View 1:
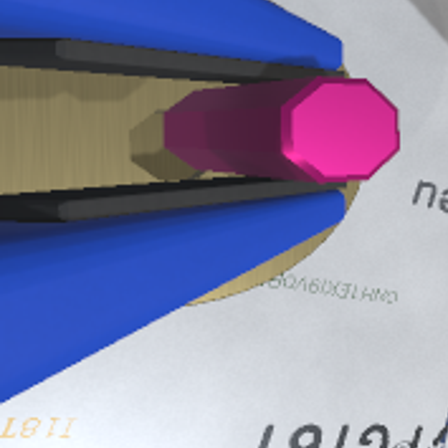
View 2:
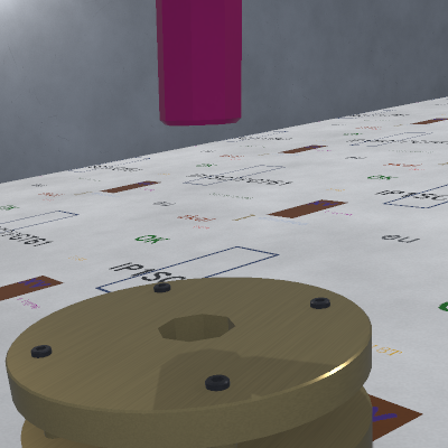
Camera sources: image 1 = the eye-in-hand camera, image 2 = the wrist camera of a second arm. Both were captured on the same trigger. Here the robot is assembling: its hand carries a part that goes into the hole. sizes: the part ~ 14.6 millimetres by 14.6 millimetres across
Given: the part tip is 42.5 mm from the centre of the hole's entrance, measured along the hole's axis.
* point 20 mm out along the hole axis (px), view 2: (187, 237)
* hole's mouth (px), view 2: (196, 327)
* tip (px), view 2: (200, 123)
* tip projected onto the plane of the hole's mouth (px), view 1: (144, 144)
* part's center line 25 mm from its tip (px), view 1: (261, 129)

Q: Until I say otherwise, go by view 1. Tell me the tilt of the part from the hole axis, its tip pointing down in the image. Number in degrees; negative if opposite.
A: -4.4

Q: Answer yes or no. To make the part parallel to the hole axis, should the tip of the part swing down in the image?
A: yes

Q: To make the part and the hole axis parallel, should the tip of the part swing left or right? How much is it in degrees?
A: 1.7° left

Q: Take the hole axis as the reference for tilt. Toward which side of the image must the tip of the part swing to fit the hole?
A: Left
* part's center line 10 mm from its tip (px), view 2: (199, 68)
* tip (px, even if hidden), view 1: (214, 129)
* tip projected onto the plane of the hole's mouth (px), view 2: (217, 330)
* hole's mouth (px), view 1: (177, 145)

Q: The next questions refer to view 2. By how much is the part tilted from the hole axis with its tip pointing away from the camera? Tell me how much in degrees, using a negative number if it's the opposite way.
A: -2.3

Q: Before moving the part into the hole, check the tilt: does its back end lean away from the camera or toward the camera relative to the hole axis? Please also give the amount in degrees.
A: 2.3° away
